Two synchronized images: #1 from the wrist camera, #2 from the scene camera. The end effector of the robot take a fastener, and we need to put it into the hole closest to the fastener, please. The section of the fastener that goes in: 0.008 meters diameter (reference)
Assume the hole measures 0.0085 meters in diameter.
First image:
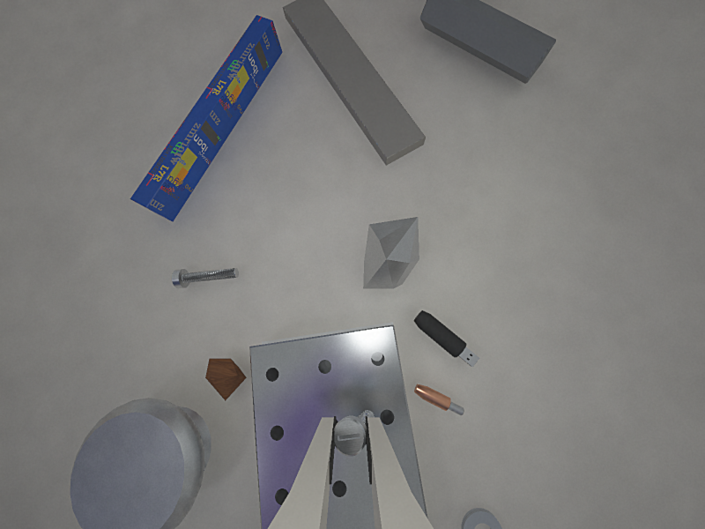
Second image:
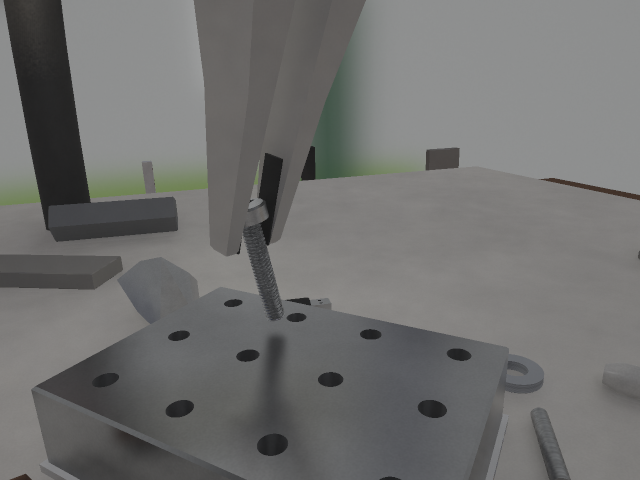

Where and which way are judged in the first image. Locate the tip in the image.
(368, 417)
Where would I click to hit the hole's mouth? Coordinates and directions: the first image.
(387, 417)
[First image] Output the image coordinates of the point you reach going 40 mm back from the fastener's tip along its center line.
(352, 432)
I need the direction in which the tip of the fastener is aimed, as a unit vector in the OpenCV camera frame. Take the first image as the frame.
[0.23, 0.30, 0.92]
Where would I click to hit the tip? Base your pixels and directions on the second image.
(275, 316)
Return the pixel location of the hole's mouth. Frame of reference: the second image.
(296, 317)
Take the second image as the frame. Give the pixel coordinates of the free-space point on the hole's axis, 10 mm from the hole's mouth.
(295, 295)
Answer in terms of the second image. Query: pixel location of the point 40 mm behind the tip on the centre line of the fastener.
(250, 225)
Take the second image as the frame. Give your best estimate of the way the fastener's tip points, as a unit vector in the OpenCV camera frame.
[0.20, 0.91, 0.37]
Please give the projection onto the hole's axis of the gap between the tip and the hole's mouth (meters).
0.0049 m
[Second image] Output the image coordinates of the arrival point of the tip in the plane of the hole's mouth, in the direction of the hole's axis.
(276, 327)
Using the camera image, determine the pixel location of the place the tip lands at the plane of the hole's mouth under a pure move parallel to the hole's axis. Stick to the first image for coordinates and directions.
(368, 414)
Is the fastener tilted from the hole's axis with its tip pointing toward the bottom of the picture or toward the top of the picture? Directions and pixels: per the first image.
down
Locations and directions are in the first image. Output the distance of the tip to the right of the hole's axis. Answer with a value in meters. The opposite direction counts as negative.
-0.0115
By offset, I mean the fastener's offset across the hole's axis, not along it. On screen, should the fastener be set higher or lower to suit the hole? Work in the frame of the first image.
lower
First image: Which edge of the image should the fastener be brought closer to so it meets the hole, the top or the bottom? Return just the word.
bottom
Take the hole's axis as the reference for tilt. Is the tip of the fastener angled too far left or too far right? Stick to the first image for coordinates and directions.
Too far right
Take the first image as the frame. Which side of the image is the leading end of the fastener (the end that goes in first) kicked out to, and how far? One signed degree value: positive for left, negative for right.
-10°
